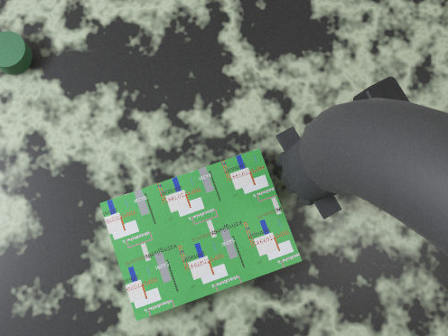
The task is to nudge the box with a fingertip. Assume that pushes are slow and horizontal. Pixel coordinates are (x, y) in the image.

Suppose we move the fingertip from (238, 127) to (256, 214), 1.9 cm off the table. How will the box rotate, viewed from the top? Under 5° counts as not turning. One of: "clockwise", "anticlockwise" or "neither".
clockwise
